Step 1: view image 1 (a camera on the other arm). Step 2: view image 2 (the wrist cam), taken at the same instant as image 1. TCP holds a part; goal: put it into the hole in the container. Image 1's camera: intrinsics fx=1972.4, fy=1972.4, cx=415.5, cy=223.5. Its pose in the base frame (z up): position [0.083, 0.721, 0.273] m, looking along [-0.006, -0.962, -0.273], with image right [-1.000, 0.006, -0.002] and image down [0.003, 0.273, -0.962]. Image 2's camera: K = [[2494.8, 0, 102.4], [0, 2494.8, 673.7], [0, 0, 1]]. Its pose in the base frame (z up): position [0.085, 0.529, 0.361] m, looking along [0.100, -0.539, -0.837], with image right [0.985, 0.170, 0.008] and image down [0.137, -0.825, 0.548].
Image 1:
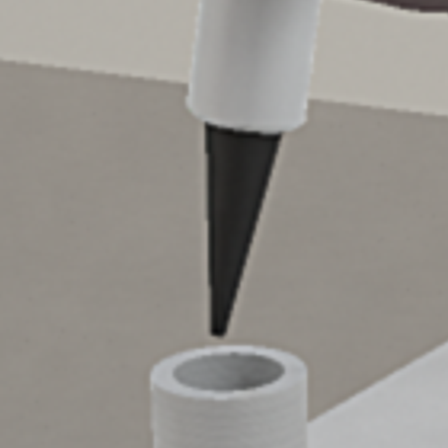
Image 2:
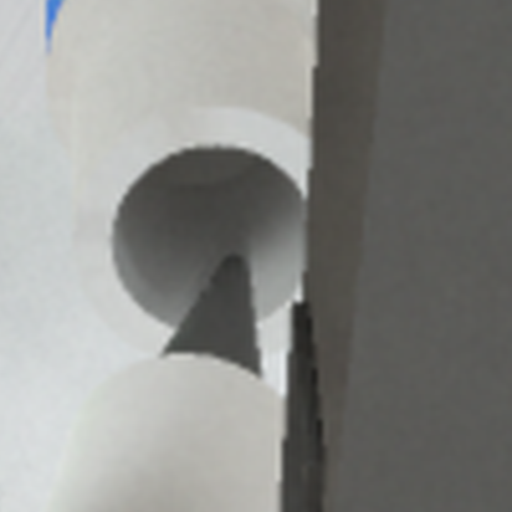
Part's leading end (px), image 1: [217, 334]
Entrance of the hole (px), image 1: [228, 371]
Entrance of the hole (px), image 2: [212, 241]
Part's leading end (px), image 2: [235, 267]
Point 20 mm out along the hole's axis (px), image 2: [225, 351]
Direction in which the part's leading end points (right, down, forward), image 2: [0.14, -0.54, 0.83]
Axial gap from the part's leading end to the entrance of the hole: 5.9 mm
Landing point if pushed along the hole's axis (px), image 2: [231, 237]
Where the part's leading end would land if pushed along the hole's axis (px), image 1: [218, 373]
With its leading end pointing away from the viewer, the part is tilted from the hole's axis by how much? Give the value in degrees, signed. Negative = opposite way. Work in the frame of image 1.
0
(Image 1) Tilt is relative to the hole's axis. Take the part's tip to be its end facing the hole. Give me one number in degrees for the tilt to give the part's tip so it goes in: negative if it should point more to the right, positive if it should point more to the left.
-9°
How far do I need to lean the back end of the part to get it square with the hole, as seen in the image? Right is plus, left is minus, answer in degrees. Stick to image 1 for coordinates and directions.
-9°
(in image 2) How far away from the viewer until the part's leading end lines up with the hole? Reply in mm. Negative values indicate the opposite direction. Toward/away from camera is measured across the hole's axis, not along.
0.1
